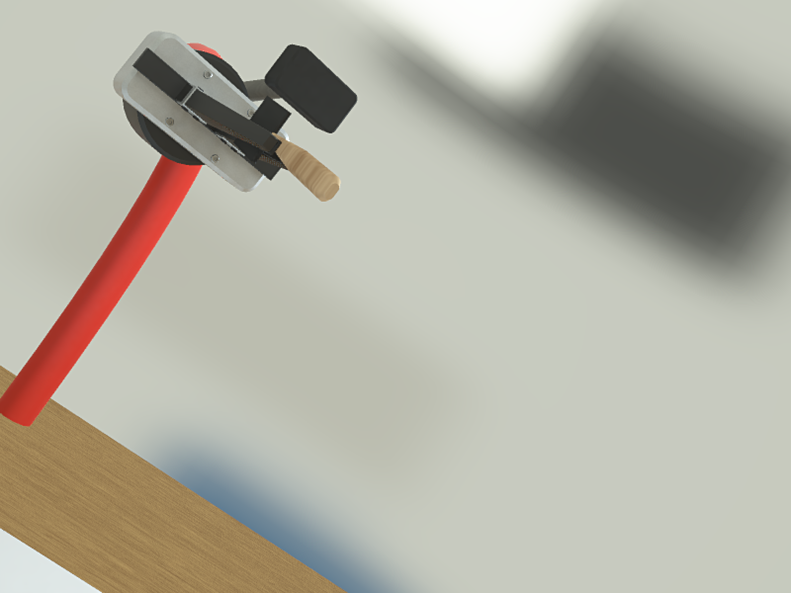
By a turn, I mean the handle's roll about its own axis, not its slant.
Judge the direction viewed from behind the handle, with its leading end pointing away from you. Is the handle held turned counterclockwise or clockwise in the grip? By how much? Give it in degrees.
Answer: clockwise, 4°
